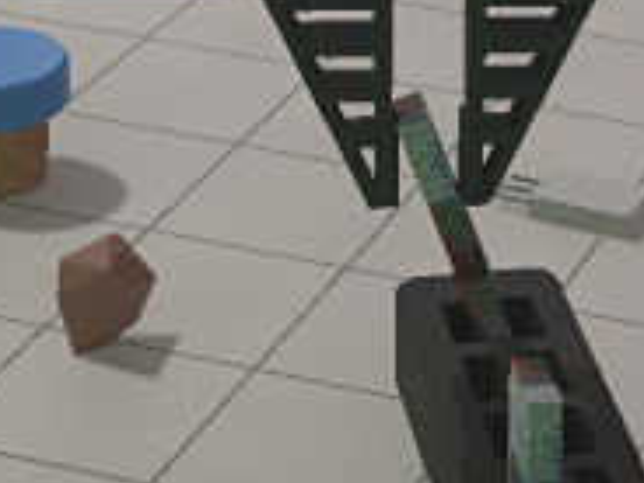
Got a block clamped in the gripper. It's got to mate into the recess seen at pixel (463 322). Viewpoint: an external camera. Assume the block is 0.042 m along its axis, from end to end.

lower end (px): [485, 301]
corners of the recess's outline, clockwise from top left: [438, 303], [473, 300], [489, 341], [454, 344]
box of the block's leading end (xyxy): [467, 280, 503, 323]
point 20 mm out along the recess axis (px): [465, 232]
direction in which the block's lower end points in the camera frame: [0.30, 0.86, 0.41]
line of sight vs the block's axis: 66°
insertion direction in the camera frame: [-0.06, 0.89, 0.46]
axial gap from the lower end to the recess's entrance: 10.0 mm
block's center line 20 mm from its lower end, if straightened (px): [487, 209]
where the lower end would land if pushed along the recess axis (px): [484, 346]

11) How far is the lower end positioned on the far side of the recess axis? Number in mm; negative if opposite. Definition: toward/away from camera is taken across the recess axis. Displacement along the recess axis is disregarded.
-9.6

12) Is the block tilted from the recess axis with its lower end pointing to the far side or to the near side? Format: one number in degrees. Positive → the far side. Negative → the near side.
-4

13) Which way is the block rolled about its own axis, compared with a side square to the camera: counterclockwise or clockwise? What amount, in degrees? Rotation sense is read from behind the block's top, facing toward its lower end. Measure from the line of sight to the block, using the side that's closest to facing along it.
clockwise, 3°

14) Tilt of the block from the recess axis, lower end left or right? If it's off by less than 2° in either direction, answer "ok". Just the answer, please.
right

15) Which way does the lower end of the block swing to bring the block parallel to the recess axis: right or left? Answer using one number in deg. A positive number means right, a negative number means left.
-21
